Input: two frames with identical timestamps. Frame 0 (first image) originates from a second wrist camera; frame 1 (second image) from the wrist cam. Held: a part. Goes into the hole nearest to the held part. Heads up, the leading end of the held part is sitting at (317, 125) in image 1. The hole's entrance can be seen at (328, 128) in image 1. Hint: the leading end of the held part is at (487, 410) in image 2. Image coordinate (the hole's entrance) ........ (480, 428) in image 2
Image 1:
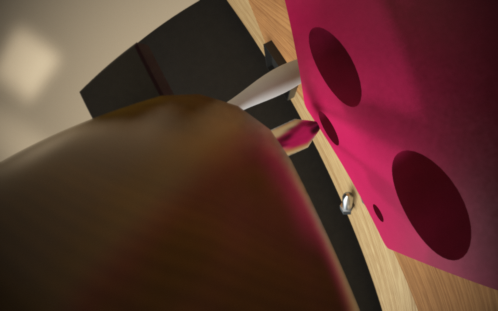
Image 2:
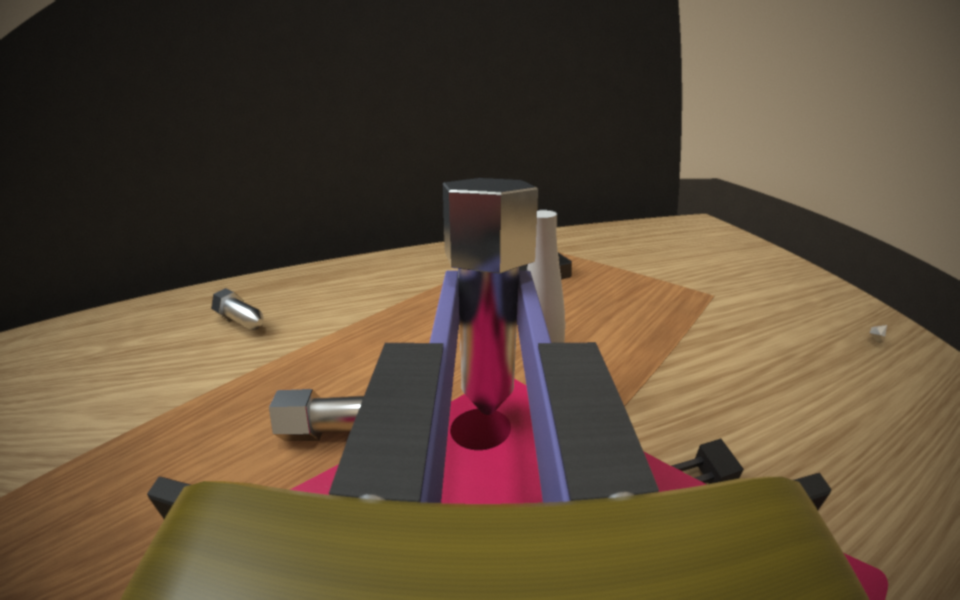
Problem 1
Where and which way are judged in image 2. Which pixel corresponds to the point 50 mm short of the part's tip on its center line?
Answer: (488, 304)
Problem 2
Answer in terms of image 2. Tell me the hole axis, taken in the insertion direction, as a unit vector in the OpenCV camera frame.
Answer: [0.07, 0.89, 0.45]
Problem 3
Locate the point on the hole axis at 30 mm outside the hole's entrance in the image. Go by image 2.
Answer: (475, 372)
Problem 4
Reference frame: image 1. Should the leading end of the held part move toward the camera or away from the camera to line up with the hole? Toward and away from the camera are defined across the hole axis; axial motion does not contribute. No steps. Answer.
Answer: toward
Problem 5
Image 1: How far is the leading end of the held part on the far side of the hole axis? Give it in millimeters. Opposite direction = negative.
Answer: +4.6
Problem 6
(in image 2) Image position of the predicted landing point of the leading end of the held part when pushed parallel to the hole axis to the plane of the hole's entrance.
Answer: (488, 417)
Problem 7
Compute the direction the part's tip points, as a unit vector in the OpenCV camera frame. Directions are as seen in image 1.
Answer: [0.90, -0.42, -0.14]
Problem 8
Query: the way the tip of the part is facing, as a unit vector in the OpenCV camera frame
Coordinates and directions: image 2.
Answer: [0.00, 0.91, 0.42]
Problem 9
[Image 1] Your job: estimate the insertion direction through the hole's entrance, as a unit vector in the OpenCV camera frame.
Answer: [0.87, -0.48, -0.13]
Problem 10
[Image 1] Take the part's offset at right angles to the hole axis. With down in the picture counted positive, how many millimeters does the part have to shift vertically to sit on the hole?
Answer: 5.4 mm
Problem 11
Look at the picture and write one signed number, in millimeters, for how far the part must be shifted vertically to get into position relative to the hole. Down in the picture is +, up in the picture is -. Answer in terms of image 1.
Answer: +5.4 mm
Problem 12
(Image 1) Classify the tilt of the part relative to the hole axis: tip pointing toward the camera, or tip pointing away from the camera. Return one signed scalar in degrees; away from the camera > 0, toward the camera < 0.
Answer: 0
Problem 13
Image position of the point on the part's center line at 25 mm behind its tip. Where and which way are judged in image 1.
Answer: (285, 140)
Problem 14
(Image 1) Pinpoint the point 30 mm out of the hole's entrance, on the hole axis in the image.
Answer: (290, 149)
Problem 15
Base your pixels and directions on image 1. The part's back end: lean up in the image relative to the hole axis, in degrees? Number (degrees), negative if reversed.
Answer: +4
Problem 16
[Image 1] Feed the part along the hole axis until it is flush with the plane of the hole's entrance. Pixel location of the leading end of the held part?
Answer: (323, 122)
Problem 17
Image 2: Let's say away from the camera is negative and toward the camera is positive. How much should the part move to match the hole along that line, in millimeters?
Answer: +6.1 mm
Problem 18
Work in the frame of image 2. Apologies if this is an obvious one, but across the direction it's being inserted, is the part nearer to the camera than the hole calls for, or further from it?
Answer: further
